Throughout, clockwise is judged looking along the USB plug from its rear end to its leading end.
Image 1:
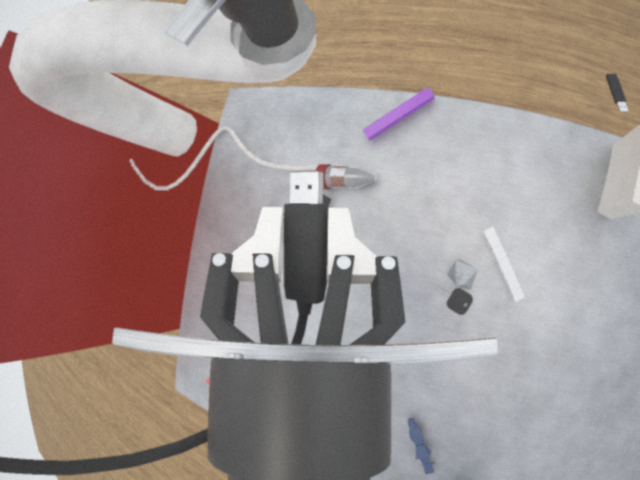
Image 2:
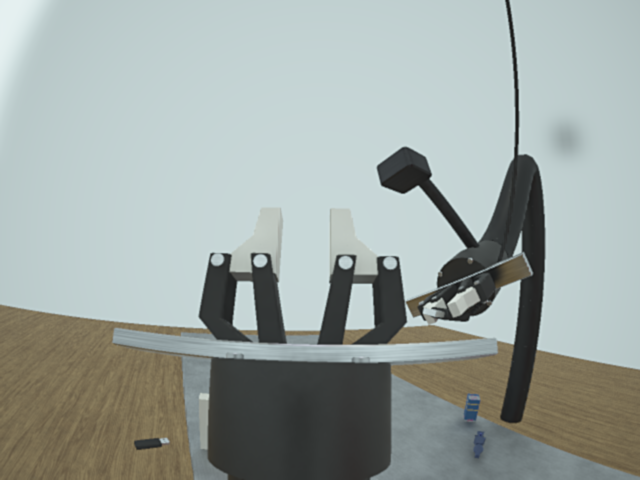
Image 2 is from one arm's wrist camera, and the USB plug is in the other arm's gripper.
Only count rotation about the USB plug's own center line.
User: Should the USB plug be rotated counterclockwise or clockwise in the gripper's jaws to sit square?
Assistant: Clockwise
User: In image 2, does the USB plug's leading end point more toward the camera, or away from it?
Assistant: Toward
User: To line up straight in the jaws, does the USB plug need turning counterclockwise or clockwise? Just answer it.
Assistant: Clockwise
